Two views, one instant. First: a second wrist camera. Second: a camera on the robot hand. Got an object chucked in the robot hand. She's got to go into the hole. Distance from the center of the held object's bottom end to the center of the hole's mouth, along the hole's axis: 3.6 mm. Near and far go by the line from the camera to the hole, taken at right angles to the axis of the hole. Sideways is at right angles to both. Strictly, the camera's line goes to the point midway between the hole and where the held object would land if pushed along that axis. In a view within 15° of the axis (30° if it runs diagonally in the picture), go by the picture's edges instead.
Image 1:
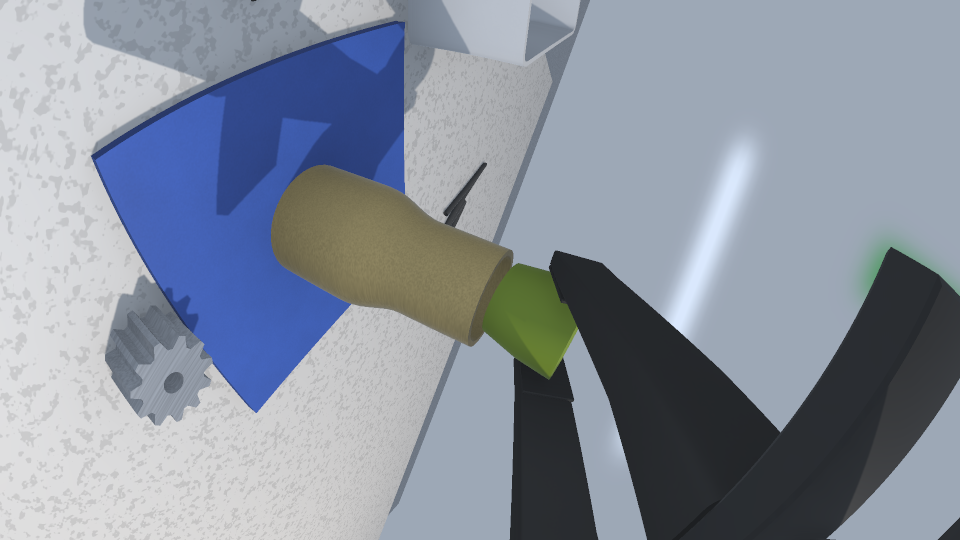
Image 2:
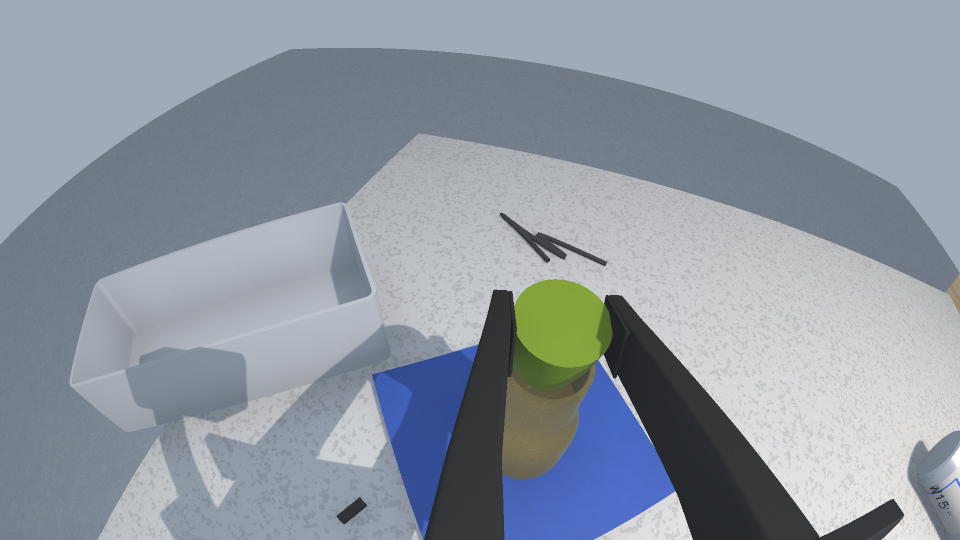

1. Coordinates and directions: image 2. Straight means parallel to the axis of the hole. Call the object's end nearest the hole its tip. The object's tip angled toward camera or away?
away
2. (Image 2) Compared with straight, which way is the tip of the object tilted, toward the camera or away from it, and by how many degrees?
Away from the camera, 4°
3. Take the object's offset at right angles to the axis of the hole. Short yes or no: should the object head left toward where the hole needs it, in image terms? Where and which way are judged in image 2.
No
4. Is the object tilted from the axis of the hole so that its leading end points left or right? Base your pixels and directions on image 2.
left
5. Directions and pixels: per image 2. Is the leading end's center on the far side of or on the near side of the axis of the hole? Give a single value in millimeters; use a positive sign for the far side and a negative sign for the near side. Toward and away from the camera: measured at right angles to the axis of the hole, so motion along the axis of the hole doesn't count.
-1.6
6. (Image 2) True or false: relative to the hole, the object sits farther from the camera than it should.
False
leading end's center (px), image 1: (502, 297)
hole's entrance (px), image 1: (491, 298)
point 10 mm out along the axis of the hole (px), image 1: (518, 310)
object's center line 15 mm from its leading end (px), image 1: (541, 318)
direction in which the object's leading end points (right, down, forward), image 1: [-0.84, -0.43, 0.32]
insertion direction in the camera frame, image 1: [-0.90, -0.37, 0.25]
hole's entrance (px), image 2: (550, 362)
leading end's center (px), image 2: (545, 358)
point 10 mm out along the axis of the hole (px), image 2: (555, 347)
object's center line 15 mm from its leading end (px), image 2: (555, 339)
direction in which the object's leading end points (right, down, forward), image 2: [-0.08, 0.65, 0.76]
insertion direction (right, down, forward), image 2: [-0.04, 0.72, 0.69]
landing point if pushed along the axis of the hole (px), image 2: (543, 363)
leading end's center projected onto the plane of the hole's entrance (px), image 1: (493, 293)
